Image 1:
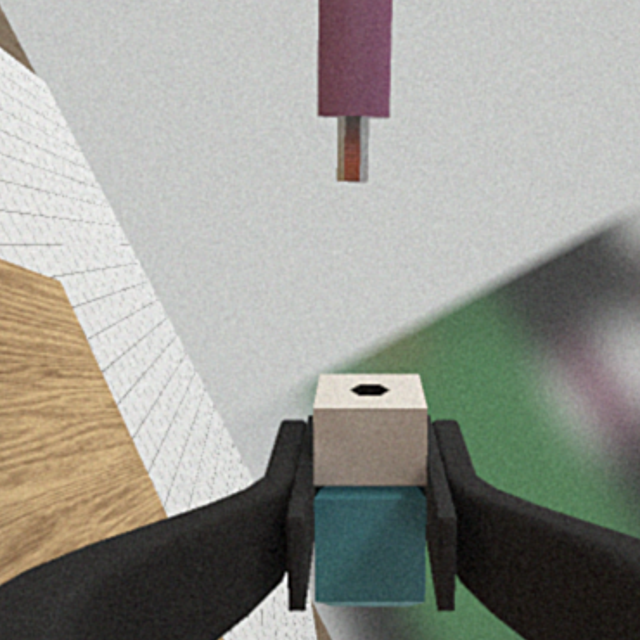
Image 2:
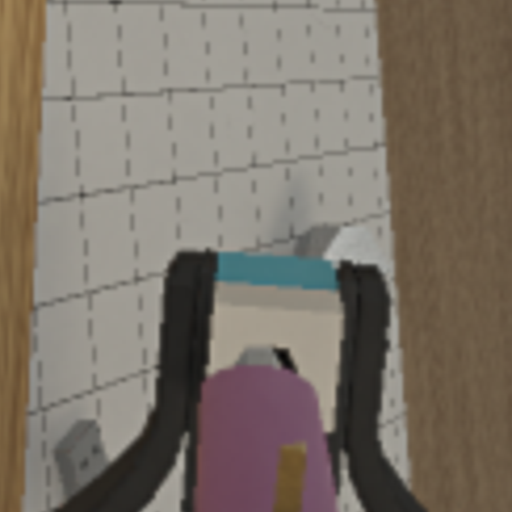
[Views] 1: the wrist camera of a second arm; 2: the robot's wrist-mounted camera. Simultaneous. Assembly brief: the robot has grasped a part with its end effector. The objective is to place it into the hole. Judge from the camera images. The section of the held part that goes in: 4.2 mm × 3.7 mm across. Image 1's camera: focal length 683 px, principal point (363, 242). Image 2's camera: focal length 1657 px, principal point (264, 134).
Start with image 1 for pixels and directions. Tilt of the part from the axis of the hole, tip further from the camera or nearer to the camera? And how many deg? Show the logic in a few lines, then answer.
Tip at (352, 181)
20 mm back along its center line: (354, 29)
If it were straight, that would be at (352, 28)
The difference has a component of 0.4 px further from the camera
At about 1.4 px/mm, that's 0.4 / 1.4 = 0.3 mm
Its tail end leans asin(0.3 / 20) = 1° that way, so its tip points nearer to the camera
Answer: 1 deg nearer
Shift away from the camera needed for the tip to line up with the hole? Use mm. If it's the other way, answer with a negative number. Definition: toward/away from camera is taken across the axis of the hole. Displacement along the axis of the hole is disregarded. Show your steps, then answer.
Image 1: tip at (352, 181), hole at (369, 390)
Image 2: tip at (257, 365), hole at (273, 368)
Let g be the gap along the axis, d the offset away from image 1's camera, and s the offset to the right in image 1
s ≈ -2.3 mm
In image 1 it looks 27.4 mm out along the axis: 0.94 g + 0.33 d = 27.4
In image 2 it looks -0.3 mm out along the axis: 0.29 g - 0.95 d + 0.1 s = -0.3
Solving: g = 26.3 mm, d = 8.1 mm
Answer: -8.1
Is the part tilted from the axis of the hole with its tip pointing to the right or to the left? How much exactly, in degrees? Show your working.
Tip at (352, 181)
20 mm back along its center line: (354, 29)
If it were straight, that would be at (352, 28)
The difference has a component of 2.9 px to the right
At about 7.62 px/mm, that's 2.9 / 7.62 = 0.4 mm
Its tail end leans asin(0.4 / 20) = 1° that way, so its tip points to the left
Answer: 1 deg left
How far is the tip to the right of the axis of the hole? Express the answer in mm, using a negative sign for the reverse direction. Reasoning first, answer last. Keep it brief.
Tip at (352, 181), hole at (369, 390)
Gap along the axis ≈ 26.2 mm
Pushed straight in, it lands at (352, 370)
Its miss has a component of 17.1 px to the left
Scale that way ≈ 7.48 px/mm
Offset = 17.1 / 7.48 = 2.3 mm
Answer: -2.3
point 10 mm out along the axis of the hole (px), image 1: (369, 313)
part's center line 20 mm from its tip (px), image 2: (262, 438)
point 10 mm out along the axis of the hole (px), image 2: (274, 398)
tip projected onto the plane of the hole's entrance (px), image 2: (257, 292)
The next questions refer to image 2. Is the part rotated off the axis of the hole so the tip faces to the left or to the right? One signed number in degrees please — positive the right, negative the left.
-1
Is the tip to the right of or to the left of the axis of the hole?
left
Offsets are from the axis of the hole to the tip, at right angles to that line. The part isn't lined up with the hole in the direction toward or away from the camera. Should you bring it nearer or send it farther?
Farther
